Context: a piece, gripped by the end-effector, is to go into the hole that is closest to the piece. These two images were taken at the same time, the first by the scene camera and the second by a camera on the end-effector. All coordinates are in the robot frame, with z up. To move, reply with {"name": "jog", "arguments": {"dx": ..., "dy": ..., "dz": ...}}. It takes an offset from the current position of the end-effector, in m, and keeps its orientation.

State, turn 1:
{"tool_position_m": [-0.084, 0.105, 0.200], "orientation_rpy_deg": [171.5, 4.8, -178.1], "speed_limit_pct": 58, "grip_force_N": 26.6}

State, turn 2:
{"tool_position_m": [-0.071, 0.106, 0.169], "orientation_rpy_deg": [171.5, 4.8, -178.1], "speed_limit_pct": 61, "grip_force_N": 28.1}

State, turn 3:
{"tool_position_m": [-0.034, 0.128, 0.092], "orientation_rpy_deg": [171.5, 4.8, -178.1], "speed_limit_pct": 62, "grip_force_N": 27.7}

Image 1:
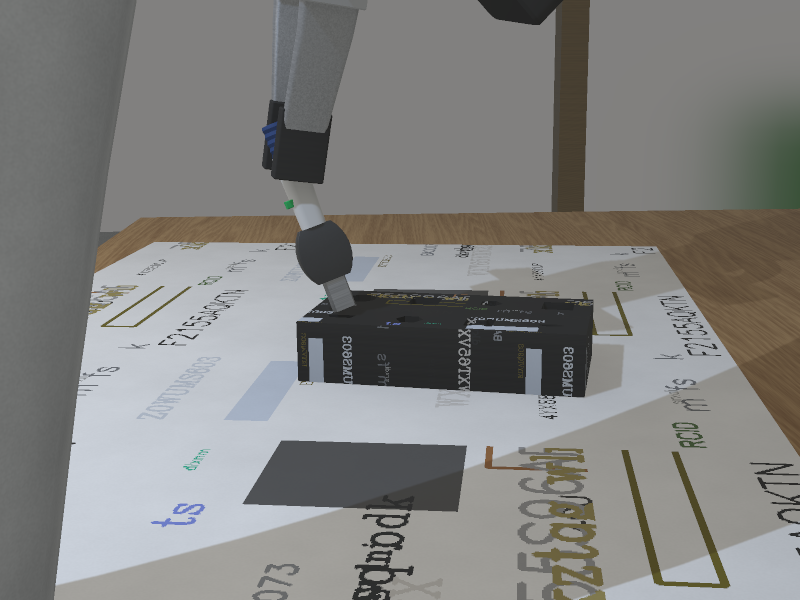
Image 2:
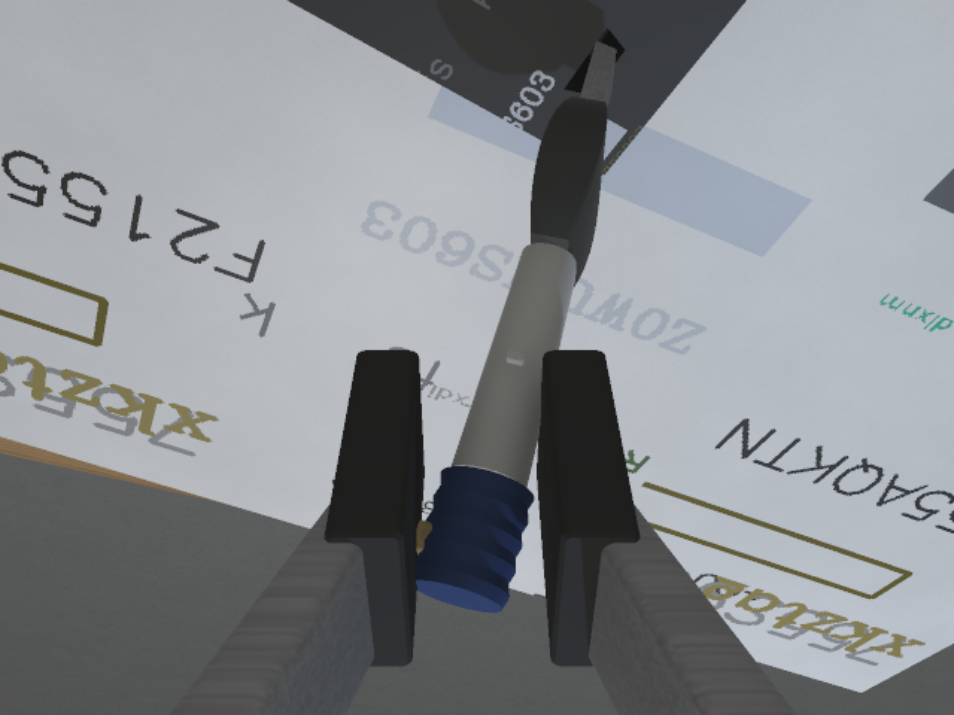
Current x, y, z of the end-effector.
[-0.034, 0.128, 0.092]
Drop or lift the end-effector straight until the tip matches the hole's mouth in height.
{"name": "jog", "arguments": {"dx": 0.000, "dy": 0.000, "dz": -0.004}}
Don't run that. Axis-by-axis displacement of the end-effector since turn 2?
[0.037, 0.022, -0.077]
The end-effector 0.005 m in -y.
{"name": "jog", "arguments": {"dx": 0.000, "dy": -0.005, "dz": 0.000}}
